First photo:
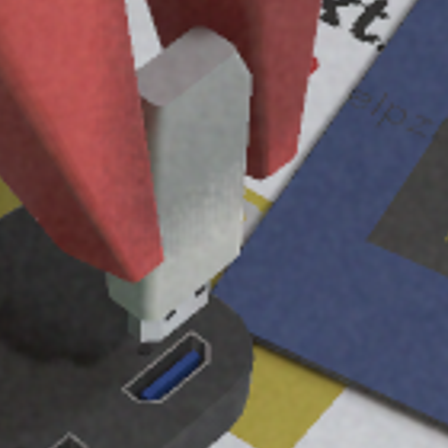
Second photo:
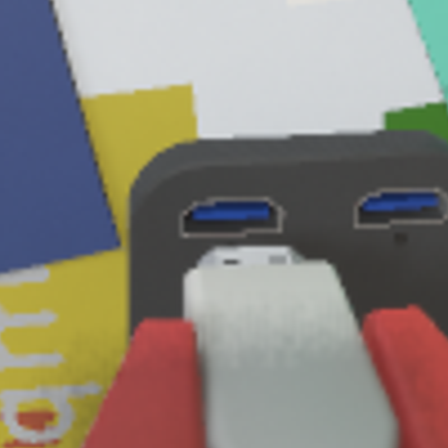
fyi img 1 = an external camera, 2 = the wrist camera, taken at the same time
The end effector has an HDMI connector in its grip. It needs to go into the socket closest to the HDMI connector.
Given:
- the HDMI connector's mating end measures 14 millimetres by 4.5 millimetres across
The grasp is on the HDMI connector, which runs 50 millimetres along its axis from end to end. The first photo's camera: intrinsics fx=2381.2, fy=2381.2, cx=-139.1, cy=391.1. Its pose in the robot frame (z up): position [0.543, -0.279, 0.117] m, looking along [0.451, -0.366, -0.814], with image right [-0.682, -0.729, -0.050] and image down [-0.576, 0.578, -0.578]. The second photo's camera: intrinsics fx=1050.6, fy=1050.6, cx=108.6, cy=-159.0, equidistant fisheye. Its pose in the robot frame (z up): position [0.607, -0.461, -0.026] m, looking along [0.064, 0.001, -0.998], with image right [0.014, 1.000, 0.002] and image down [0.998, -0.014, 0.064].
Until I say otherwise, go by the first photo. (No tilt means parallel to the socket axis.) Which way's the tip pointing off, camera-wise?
Toward the camera.

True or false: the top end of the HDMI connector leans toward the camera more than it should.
False

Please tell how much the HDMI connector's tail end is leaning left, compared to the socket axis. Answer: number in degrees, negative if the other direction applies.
2.2

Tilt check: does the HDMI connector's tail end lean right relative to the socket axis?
no

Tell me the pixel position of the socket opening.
[171, 371]

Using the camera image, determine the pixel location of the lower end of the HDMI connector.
[173, 313]

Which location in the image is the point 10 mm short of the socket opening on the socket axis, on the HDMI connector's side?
[174, 330]

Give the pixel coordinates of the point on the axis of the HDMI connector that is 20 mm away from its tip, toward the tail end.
[175, 220]

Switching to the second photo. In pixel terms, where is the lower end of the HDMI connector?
[249, 260]

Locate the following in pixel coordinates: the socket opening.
[232, 217]

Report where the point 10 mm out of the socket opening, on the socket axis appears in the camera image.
[240, 245]

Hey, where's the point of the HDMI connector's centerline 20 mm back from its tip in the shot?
[271, 339]

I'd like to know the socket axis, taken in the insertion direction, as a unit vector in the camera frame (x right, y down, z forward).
[0.00, -0.06, 1.00]

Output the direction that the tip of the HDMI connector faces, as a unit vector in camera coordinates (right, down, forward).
[-0.01, -0.11, 0.99]

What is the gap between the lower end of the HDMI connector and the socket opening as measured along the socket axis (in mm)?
14.7

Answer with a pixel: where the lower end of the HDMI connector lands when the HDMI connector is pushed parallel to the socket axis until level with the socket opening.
[237, 217]

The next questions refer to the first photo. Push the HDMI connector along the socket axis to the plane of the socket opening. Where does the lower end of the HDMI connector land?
[167, 373]

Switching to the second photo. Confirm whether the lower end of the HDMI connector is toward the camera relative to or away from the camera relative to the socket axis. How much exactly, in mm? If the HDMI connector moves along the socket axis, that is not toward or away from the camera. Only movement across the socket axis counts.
0.2 mm away
